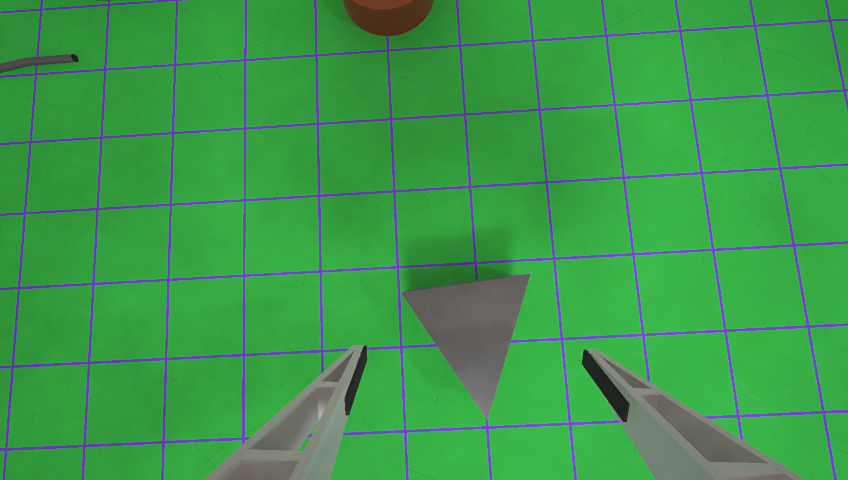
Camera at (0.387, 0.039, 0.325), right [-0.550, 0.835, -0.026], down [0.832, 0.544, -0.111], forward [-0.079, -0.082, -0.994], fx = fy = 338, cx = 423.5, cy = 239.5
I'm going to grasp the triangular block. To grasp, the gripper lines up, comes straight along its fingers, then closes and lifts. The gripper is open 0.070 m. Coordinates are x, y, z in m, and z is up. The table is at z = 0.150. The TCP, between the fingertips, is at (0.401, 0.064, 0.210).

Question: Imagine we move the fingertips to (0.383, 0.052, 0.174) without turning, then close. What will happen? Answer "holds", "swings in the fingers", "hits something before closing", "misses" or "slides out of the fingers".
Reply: holds
